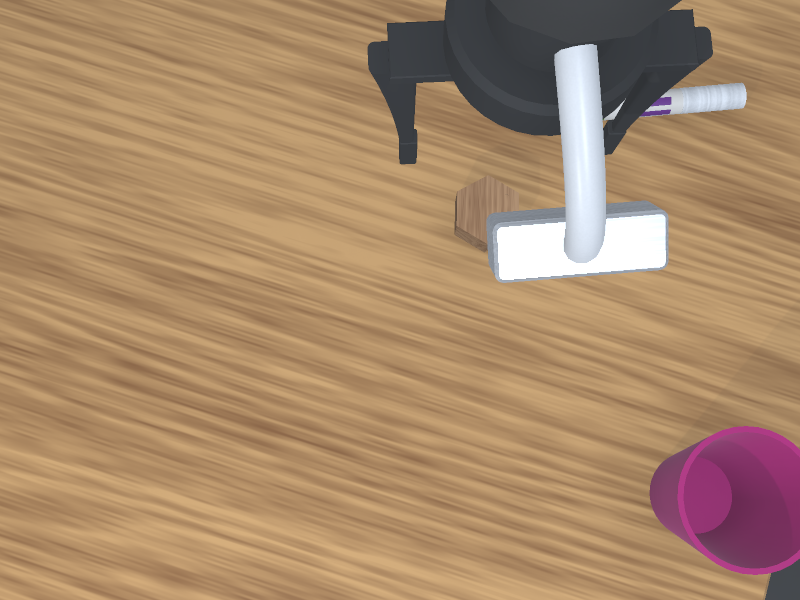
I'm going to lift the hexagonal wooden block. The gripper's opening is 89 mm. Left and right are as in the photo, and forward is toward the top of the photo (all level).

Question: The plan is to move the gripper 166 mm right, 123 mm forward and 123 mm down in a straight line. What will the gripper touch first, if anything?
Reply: Nothing
